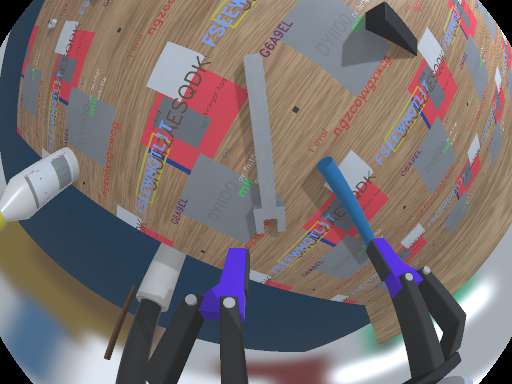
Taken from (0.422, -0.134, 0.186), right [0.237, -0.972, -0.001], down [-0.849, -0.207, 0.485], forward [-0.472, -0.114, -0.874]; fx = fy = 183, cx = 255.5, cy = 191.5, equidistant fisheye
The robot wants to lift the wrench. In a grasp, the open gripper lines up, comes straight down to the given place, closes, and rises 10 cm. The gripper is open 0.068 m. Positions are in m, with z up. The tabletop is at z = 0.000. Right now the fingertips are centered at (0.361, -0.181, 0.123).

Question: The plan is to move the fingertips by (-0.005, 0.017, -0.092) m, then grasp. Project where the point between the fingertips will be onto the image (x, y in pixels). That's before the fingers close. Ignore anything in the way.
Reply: (269, 178)

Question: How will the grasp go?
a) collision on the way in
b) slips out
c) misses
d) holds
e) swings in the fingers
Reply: c

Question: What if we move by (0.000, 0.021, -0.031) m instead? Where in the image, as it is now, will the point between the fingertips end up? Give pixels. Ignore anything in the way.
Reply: (272, 211)

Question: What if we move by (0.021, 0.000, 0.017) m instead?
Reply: (345, 245)

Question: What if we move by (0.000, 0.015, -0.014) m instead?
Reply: (285, 230)

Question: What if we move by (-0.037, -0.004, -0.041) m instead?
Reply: (287, 245)

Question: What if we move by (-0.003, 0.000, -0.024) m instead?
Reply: (303, 227)

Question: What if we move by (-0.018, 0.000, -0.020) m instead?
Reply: (295, 248)

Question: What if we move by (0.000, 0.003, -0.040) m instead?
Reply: (296, 208)

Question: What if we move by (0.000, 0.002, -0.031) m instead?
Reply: (299, 216)
